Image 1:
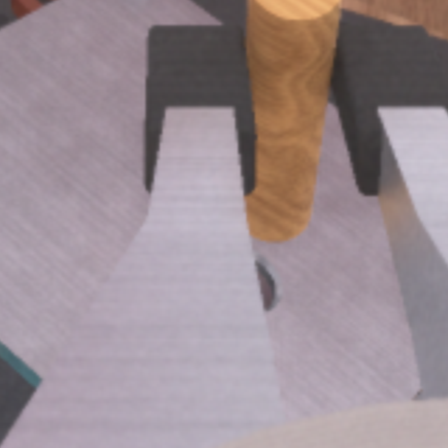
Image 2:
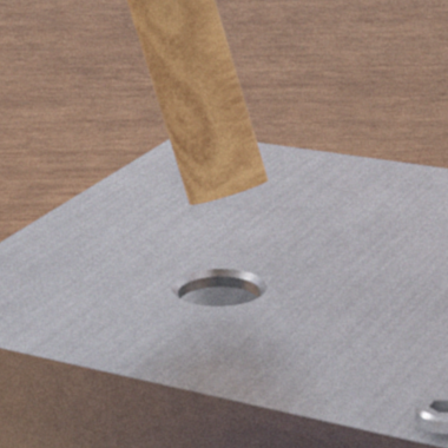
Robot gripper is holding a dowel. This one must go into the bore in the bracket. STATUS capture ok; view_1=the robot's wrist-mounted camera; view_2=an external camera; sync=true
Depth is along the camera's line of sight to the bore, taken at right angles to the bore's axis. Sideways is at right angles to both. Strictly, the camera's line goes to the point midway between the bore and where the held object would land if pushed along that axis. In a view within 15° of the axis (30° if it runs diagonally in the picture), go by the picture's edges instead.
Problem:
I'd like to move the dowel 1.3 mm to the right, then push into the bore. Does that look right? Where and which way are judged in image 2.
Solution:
Not yet. That move goes the wrong way. Swing the dowel's rear end 16.2° to the right and 14.9° toward the viewer, pivoting on its tip. Move the dowel 1.3 mm to the left. Then guide it straight in.
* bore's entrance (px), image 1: (241, 278)
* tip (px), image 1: (273, 208)
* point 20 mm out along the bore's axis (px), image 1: (292, 178)
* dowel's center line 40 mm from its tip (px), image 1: (292, 22)
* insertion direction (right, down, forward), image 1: [-0.30, 0.76, 0.57]
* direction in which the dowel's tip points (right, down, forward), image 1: [0.00, 0.64, 0.77]
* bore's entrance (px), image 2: (219, 287)
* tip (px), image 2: (228, 192)
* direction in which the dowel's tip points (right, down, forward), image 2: [0.30, 0.94, 0.15]
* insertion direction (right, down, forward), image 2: [0.05, 0.90, 0.43]
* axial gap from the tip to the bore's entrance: 12.7 mm
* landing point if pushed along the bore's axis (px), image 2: (229, 286)
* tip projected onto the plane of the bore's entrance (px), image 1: (241, 270)
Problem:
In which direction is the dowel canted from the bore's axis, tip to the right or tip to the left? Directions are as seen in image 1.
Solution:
right
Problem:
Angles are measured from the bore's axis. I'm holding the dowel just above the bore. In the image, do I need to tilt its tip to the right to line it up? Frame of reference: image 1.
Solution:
No
